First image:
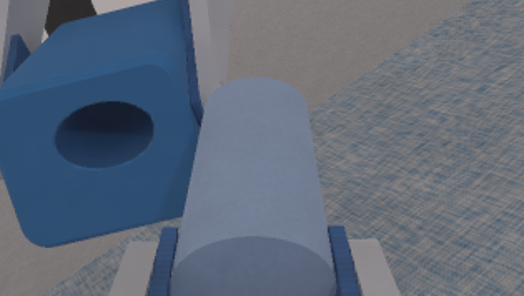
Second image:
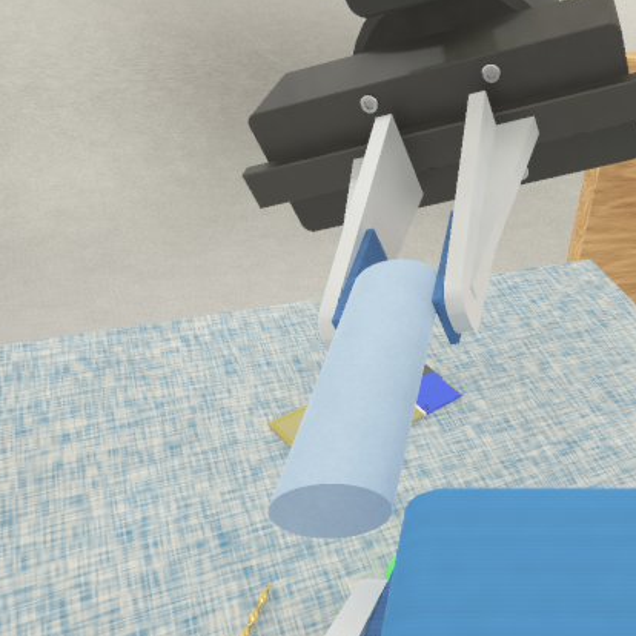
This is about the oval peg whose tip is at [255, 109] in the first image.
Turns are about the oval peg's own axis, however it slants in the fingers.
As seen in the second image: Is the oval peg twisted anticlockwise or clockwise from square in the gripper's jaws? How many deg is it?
0°

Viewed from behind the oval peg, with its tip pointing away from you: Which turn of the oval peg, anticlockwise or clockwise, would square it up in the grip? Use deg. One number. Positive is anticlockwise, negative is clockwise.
0
